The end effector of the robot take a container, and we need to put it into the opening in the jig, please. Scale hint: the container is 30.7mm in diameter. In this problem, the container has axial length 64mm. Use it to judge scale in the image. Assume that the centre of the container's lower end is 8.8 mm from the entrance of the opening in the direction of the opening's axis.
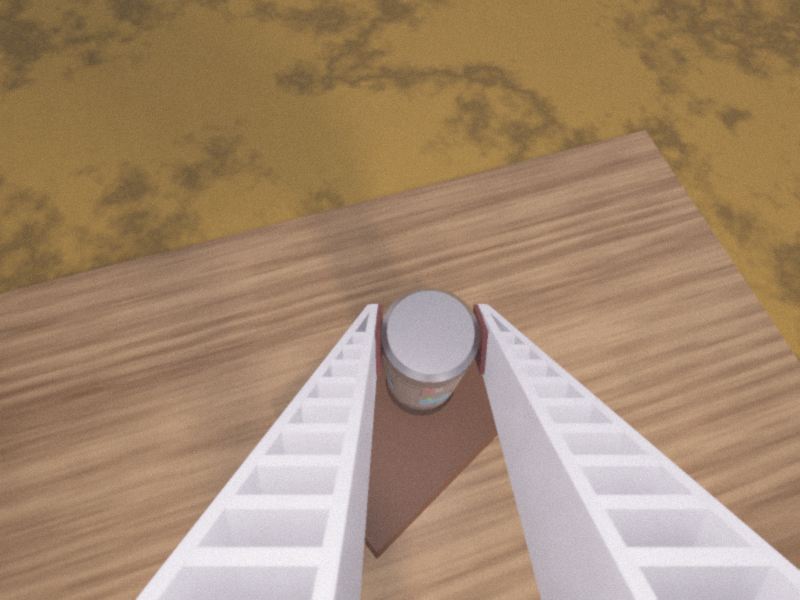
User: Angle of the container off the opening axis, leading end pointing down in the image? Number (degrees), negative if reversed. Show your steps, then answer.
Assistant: Leading end at (421, 374)
50 mm back along its center line: (428, 343)
If it were straight, that would be at (428, 342)
The difference has a component of 0.5 px down in the image
At about 2.88 px/mm, that's 0.5 / 2.88 = 0.2 mm
Its tail end leans asin(0.2 / 50) = 0° that way
So: 0
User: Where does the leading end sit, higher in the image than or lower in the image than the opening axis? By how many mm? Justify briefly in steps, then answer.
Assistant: Leading end at (421, 374), opening at (420, 380)
Gap along the axis ≈ 8.8 mm
Pushed straight in, it lands at (420, 379)
Its miss has a component of 1.1 px up in the image
Scale that way ≈ 2.16 px/mm
Offset = 1.1 / 2.16 = 0.5 mm
So: Higher, 0.5 mm
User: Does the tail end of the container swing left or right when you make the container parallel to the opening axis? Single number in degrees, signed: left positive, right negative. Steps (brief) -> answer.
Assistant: Leading end at (421, 374)
50 mm back along its center line: (428, 343)
If it were straight, that would be at (428, 342)
The difference has a component of 0.0 px left
At about 2.99 px/mm, that's 0.0 / 2.99 = 0.0 mm
Its tail end leans asin(0.0 / 50) = 0° that way
So: 0
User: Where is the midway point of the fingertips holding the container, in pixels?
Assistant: (427, 324)
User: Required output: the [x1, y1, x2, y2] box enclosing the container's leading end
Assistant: [391, 345, 451, 405]
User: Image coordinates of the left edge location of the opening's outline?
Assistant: (385, 380)
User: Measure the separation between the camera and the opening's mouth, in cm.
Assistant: 20.3 cm
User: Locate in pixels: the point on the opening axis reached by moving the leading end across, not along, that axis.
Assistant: (421, 376)
